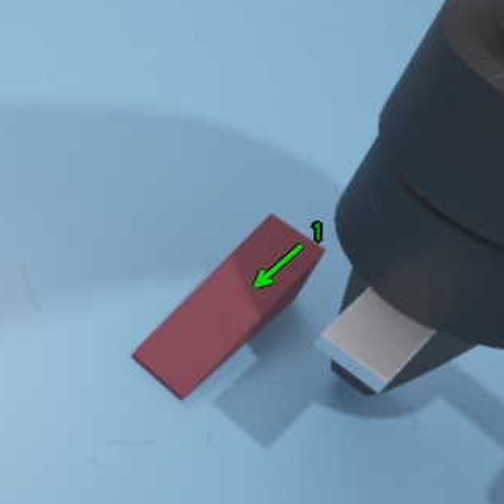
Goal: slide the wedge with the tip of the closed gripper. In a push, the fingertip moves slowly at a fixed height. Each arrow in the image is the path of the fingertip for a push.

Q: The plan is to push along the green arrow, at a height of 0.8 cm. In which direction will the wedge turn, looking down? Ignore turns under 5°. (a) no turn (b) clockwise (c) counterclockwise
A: a
